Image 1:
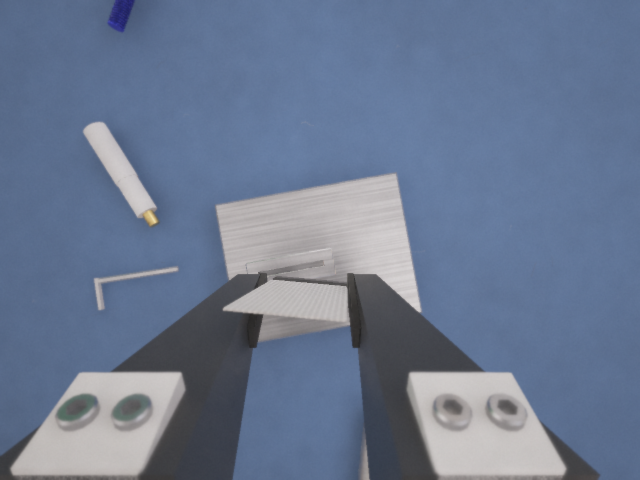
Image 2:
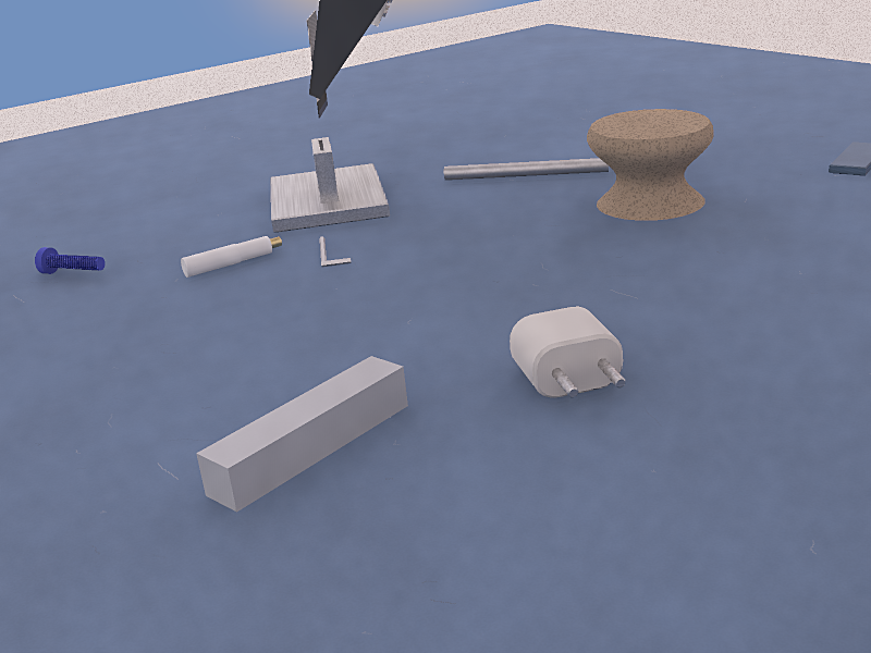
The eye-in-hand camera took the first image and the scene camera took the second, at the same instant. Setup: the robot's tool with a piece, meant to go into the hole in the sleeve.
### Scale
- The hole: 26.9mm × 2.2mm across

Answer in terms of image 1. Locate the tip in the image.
[312, 280]
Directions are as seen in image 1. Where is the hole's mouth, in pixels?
[290, 268]
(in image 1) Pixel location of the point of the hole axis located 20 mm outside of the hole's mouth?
[286, 272]
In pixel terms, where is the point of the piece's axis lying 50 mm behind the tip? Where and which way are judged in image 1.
[290, 306]
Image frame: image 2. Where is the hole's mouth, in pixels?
[321, 145]
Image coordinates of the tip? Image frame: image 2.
[323, 111]
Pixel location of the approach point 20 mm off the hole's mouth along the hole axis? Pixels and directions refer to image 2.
[316, 113]
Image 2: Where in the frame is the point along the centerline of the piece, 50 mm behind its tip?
[313, 29]
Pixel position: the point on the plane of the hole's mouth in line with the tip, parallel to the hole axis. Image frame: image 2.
[327, 140]
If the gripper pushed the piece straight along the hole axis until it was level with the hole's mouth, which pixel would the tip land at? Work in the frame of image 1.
[313, 275]
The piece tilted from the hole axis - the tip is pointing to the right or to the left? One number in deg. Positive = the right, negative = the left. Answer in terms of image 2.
-1
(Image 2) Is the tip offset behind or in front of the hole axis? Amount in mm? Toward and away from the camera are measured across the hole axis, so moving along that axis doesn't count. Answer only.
behind, 8.6 mm
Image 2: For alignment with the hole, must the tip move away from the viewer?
no
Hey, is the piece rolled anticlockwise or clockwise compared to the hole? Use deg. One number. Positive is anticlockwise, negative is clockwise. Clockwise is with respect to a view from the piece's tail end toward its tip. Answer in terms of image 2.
-15
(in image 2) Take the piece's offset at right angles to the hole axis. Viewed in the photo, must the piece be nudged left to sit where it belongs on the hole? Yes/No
Yes
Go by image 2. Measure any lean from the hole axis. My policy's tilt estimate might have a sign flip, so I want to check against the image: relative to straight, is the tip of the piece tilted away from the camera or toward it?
The tip is tilted away from the camera.
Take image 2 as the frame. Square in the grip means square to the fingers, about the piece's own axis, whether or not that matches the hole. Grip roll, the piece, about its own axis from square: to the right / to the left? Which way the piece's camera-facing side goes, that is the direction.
left
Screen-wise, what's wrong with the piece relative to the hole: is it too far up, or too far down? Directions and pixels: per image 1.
It's too far down on the screen.
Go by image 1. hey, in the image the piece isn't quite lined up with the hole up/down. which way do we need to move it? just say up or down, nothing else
up
